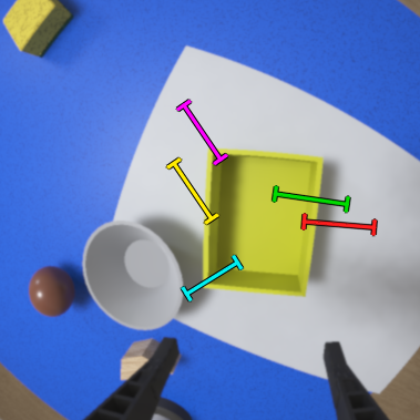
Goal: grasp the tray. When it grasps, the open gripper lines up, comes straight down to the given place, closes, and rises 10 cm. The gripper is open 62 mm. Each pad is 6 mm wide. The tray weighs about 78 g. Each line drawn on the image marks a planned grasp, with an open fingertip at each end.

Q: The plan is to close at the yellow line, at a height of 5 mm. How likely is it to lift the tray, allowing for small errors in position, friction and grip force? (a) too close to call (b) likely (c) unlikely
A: c
